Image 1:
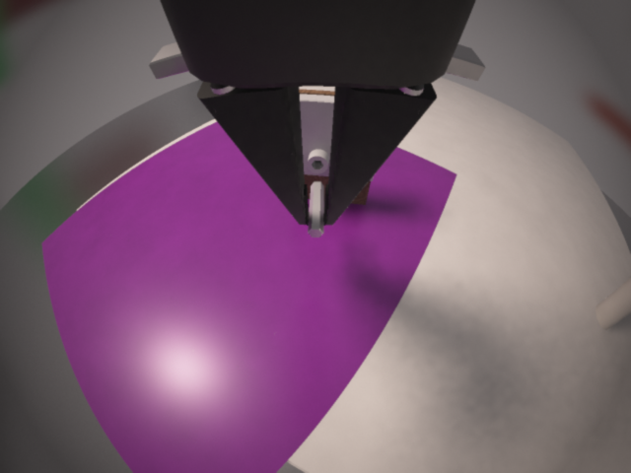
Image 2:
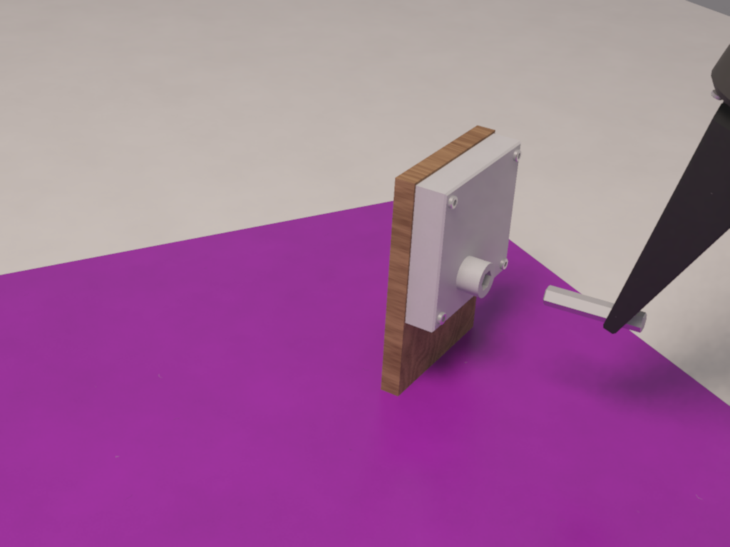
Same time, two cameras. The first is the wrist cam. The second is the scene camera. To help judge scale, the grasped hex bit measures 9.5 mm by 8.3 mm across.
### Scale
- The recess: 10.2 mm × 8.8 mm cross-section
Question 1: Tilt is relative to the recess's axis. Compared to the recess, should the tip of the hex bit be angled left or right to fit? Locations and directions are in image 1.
Right.
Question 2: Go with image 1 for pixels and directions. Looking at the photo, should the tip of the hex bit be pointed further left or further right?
It should be pointed further right.
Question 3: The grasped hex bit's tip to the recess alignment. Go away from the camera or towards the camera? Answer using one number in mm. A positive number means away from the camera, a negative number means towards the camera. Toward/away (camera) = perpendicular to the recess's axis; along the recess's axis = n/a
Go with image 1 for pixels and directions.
1.4
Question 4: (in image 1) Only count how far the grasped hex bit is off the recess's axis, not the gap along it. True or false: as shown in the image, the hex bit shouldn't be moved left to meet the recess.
False
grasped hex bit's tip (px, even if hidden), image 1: (317, 185)
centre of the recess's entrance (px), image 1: (317, 165)
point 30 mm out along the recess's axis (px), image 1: (313, 187)
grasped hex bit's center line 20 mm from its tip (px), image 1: (316, 204)
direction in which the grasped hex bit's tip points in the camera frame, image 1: [0.03, -0.76, 0.65]
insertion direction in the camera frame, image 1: [0.11, -0.76, 0.65]
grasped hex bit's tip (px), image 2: (546, 294)
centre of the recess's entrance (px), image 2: (486, 280)
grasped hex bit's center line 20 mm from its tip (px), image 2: (588, 306)
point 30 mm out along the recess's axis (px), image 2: (545, 300)
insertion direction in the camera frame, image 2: [-0.85, -0.30, 0.44]
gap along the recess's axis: 29.0 mm
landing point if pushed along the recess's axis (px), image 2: (489, 276)
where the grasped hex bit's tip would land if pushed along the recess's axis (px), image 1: (321, 164)
